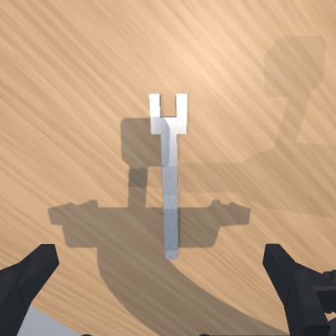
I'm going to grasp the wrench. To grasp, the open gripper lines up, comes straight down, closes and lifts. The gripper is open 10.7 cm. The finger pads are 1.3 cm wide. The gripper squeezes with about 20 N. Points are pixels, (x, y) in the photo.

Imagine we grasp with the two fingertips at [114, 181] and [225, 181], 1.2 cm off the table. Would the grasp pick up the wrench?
No.
